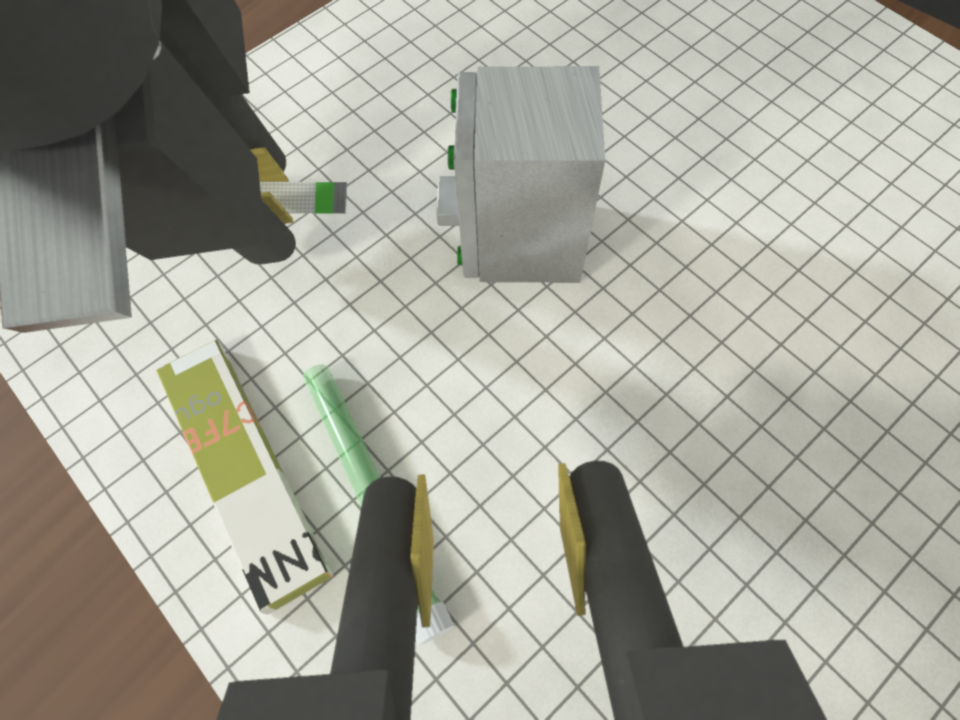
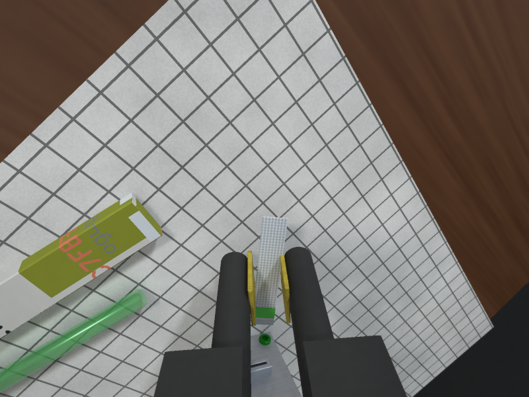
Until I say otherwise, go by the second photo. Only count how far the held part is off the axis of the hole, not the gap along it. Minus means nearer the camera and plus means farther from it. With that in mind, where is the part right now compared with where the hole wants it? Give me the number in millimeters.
-1.5 mm
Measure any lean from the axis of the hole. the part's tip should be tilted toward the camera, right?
no
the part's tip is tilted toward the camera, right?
yes
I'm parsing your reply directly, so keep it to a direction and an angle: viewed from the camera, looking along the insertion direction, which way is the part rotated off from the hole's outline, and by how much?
clockwise 18°
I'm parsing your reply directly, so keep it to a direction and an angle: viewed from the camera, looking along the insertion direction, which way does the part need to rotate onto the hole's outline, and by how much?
counterclockwise 18°
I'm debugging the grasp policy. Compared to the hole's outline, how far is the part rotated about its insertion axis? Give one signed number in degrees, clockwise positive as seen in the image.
18°
